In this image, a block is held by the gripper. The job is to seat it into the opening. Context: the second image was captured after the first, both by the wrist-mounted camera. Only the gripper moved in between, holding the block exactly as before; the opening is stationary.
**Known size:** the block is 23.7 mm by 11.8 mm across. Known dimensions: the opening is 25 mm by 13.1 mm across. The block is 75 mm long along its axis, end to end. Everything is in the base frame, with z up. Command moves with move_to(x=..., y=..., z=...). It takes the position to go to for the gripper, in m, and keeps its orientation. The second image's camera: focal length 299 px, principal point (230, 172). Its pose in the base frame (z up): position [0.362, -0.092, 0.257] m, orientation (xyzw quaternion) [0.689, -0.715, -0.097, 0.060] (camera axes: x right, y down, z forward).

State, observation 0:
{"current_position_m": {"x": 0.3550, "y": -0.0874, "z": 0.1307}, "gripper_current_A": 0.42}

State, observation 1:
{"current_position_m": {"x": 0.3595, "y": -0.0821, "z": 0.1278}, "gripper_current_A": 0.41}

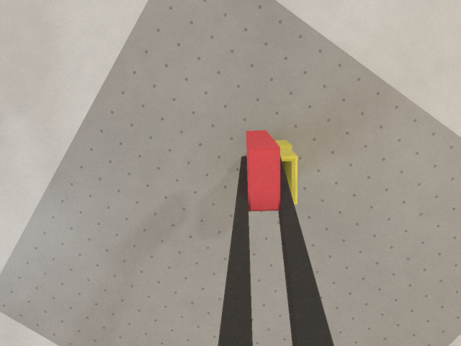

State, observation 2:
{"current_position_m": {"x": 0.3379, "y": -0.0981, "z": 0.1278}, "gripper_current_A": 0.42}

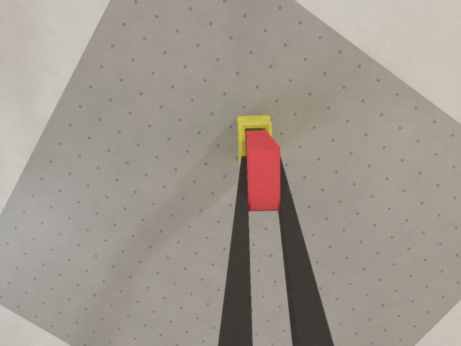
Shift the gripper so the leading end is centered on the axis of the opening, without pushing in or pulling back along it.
move_to(x=0.3379, y=-0.0981, z=0.1278)
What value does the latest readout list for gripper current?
0.42 A
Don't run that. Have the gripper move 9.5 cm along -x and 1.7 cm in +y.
move_to(x=0.2429, y=-0.0811, z=0.1278)
